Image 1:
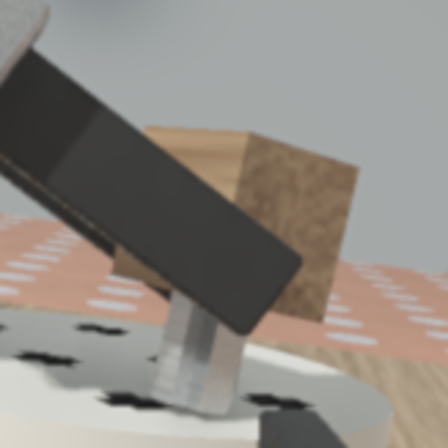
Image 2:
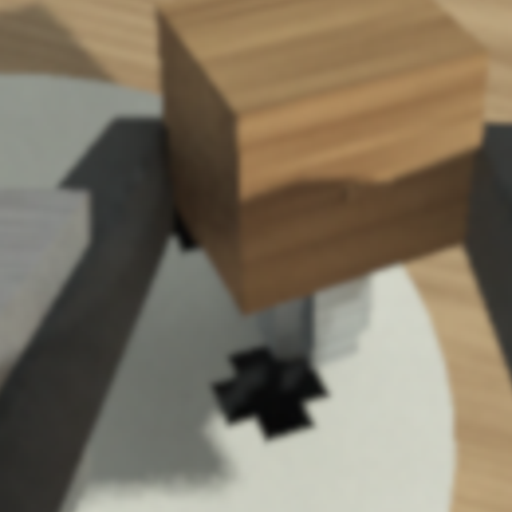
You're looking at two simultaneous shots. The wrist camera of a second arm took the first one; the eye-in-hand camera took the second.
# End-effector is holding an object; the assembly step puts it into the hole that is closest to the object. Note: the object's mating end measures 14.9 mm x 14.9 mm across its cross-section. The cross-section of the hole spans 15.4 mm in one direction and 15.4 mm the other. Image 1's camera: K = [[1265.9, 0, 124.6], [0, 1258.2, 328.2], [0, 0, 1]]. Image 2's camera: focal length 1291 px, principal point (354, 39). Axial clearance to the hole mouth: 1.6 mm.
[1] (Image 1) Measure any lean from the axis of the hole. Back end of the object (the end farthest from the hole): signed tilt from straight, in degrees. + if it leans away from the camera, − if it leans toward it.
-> 6.3°
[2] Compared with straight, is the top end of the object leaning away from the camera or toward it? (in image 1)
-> Away
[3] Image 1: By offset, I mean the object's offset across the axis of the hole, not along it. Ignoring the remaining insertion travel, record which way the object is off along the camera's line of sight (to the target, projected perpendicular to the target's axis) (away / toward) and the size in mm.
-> Toward, 4 mm
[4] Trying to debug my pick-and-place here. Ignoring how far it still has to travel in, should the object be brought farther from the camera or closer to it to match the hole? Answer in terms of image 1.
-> Farther
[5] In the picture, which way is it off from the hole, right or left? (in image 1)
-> right
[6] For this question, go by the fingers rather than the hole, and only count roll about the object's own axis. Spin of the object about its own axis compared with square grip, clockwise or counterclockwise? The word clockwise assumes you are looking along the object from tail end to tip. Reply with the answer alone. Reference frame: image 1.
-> counterclockwise
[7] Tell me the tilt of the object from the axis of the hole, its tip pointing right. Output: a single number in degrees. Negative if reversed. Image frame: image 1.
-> -5.1
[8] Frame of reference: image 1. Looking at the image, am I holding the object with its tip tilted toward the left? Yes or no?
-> Yes
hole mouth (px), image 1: (134, 401)
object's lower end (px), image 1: (189, 405)
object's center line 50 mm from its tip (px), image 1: (248, 152)
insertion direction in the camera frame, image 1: [-0.13, 0.98, 0.15]
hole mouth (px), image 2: (270, 390)
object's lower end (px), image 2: (313, 329)
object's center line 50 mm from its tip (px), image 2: (318, 35)
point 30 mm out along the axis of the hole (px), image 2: (290, 241)
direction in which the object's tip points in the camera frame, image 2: [-0.03, 0.85, 0.53]
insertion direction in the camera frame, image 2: [-0.12, 0.78, 0.61]
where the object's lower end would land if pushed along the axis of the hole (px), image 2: (312, 336)
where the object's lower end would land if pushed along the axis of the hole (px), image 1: (188, 413)
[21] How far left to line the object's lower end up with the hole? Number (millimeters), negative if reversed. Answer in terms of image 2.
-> +5
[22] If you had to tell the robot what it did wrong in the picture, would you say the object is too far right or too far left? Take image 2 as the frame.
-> I'd say it's too far right.
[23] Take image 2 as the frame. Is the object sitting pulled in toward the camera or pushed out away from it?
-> Pushed out away from the camera, 10 mm.
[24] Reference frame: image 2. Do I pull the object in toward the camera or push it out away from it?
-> Pull it in toward the camera, 10 mm.
